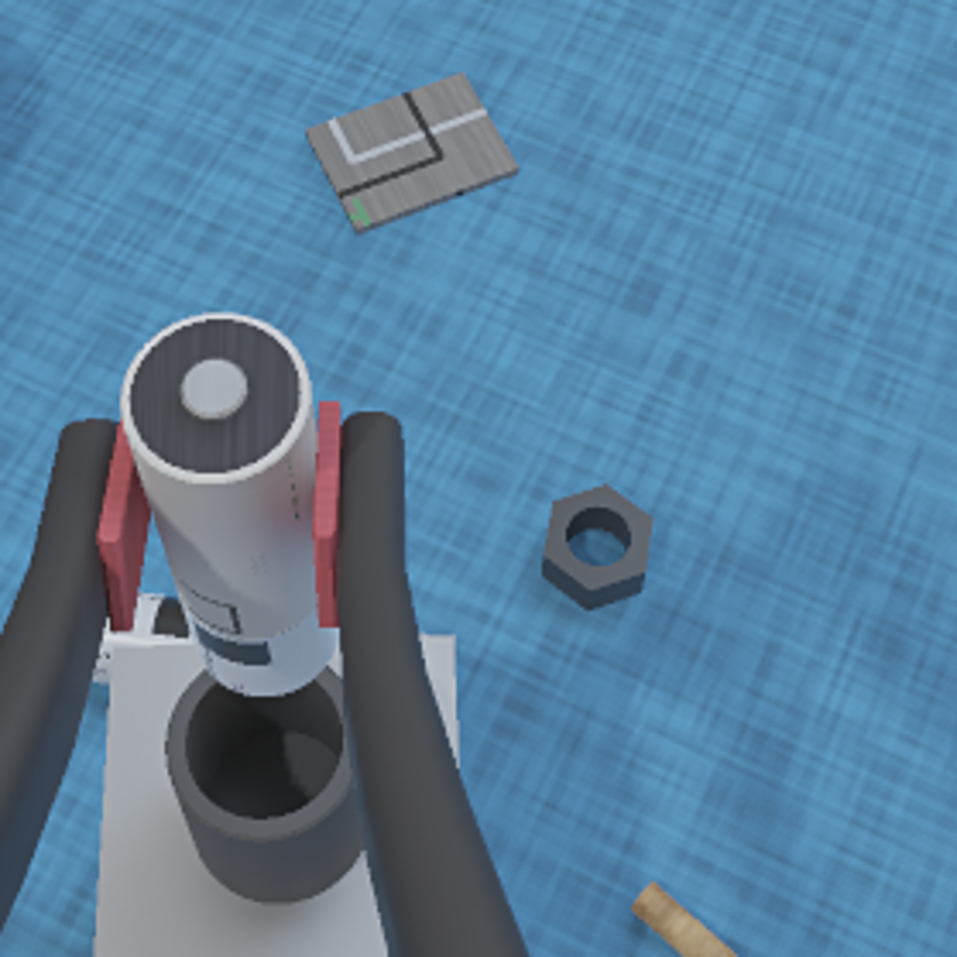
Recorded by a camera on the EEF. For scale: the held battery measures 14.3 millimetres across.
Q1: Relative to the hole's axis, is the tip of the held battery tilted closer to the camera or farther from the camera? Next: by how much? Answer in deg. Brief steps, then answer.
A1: Tip at (267, 625)
50 mm back along its center line: (215, 394)
If it were straight, that would be at (215, 371)
The difference has a component of 22.0 px closer to the camera
At about 11.57 px/mm, that's 22.0 / 11.57 = 1.9 mm
Its rear end leans asin(1.9 / 50) = 2° that way, so its tip points farther from the camera
Answer: 2 degrees farther

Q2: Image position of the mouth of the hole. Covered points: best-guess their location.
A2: (264, 740)

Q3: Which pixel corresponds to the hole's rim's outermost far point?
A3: (248, 667)

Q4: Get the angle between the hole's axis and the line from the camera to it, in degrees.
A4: 20

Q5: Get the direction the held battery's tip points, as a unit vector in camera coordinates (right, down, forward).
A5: [0.01, 0.52, 0.85]

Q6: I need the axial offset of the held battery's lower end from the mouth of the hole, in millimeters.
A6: 28.7

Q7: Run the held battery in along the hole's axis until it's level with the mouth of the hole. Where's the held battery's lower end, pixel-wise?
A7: (288, 727)

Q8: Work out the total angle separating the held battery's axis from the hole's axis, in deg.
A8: 2

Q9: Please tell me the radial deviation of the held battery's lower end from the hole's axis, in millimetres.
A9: 3.0
